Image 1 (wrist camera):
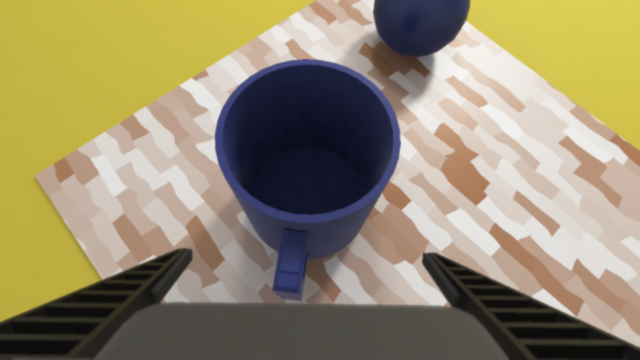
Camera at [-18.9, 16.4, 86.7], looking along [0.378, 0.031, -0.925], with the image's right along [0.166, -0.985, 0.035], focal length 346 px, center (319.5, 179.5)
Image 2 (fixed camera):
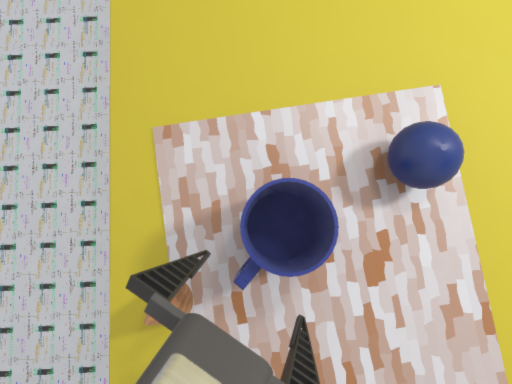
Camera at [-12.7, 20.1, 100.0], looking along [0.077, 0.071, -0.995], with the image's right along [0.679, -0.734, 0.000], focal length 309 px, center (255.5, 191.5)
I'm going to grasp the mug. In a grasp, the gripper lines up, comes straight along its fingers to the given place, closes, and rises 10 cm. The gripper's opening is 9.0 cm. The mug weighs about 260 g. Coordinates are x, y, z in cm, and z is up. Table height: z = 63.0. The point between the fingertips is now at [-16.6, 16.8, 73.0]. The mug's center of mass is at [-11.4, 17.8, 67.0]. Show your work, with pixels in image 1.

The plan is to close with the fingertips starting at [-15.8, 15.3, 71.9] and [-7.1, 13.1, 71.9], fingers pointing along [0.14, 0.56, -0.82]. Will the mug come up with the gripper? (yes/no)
Open fingertips: [345, 249] and [410, 91]
Their height above the table: 8.9 cm
Way in: clear.
The fingers overlap it by 0.8 cm from their tips.
They meet a corner or a slope.
That's too steep for friction to hold.
Answer: no
